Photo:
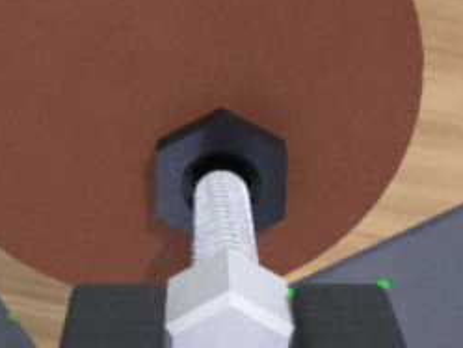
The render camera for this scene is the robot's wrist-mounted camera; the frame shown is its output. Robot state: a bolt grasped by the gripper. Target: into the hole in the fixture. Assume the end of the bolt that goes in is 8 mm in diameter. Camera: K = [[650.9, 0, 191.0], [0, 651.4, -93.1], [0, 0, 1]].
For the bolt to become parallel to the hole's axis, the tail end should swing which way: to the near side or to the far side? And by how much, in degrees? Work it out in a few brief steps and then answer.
If it were straight, the bolt would be seen about 38° from end-on
It's seen about 28° from end-on
Its tail end leans 38 - 28 = 10° to the near side, so its leading end points to the far side
Final answer: far side, 10°

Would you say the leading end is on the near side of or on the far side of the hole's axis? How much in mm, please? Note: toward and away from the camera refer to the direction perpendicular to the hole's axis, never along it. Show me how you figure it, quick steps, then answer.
Leading end at (221, 196), hole at (221, 186)
Gap along the axis ≈ 0.8 mm
Pushed straight in, it lands at (221, 192)
Its miss has a component of 6.5 px to the far side
Scale that way ≈ 6.02 px/mm
Offset = 6.5 / 6.02 = 1.1 mm
Final answer: far side, 1.1 mm

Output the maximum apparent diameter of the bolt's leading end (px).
53 px

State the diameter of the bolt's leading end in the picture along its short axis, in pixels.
51 px

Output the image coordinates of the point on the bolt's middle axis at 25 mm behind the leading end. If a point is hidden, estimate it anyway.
(227, 316)

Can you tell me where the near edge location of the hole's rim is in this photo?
(220, 158)

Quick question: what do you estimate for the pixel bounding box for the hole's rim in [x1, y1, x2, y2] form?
[190, 158, 252, 213]

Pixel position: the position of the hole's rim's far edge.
(222, 213)

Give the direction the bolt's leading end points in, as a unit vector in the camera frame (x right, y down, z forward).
[0.02, -0.06, 1.00]
